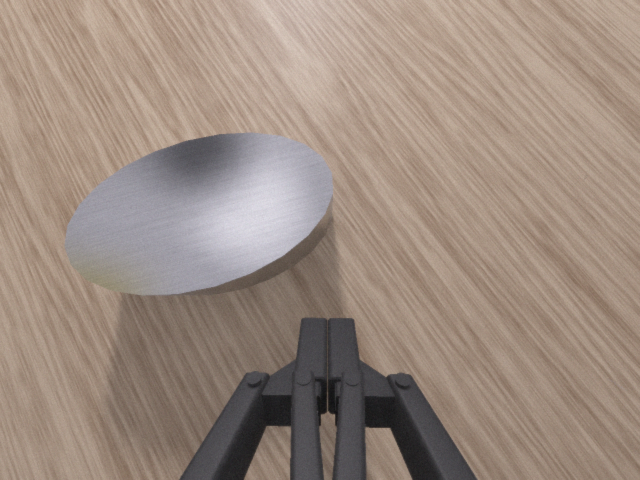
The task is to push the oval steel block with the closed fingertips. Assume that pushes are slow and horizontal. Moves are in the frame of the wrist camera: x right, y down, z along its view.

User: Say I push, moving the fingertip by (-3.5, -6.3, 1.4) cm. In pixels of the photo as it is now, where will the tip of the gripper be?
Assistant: (253, 189)

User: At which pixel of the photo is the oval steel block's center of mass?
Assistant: (217, 221)

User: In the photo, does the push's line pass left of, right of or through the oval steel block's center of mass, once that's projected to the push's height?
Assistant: Right of it

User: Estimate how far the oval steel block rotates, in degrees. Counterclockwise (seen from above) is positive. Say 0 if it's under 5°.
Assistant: 30
